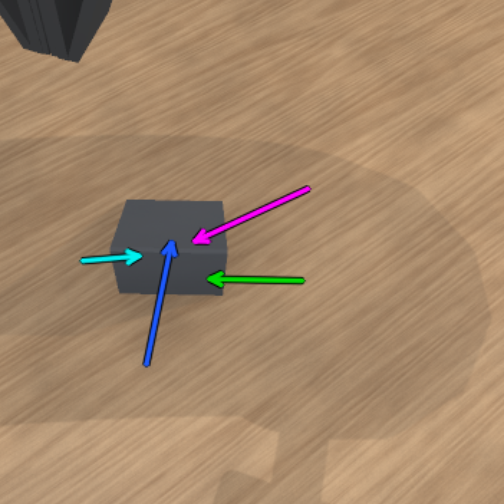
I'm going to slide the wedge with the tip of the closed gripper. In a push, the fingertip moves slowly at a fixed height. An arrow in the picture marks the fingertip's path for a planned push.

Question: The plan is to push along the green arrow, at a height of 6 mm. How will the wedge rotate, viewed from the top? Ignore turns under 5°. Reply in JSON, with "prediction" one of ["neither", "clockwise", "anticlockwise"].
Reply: {"prediction": "clockwise"}
